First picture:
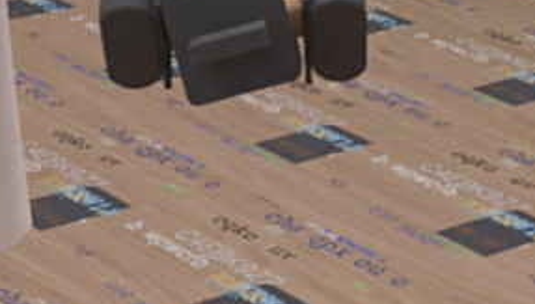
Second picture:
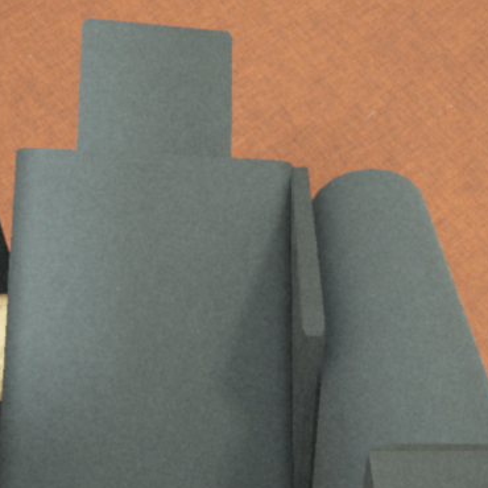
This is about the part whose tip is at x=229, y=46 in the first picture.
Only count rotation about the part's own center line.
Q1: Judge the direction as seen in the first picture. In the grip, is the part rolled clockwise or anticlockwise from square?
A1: Anticlockwise
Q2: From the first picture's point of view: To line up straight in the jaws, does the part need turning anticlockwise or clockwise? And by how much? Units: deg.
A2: 12.8 deg clockwise
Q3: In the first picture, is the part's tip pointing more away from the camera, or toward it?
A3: Toward
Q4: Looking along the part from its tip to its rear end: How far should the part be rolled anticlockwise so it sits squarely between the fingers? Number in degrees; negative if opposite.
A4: -12.8
